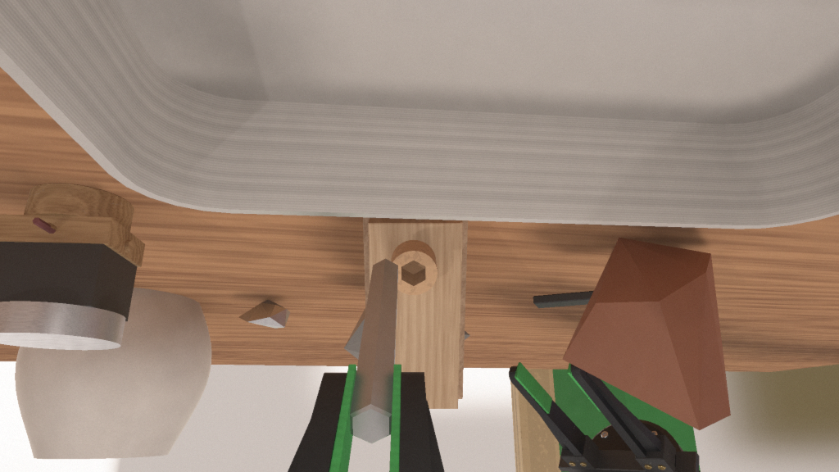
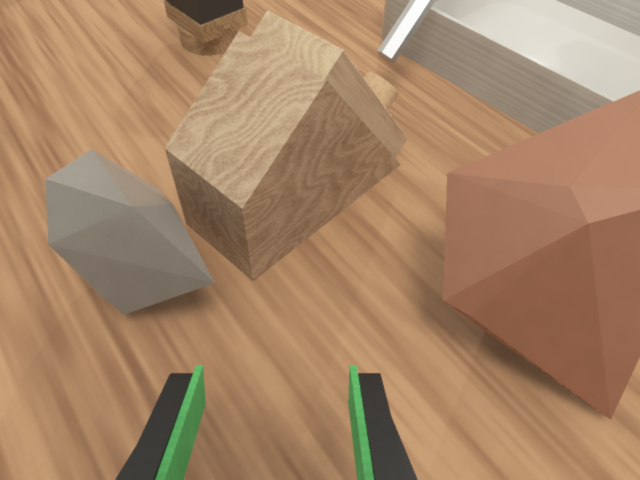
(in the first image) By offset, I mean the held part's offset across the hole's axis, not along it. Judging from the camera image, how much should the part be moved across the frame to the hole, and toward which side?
9.5 mm toward the right
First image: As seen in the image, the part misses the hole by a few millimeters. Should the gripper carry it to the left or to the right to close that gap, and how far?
To the right, 9.5 mm
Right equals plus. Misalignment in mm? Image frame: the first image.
-9.5 mm
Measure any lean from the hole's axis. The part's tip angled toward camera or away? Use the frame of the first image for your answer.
toward
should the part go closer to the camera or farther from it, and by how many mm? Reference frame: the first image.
farther from the camera, 4.6 mm
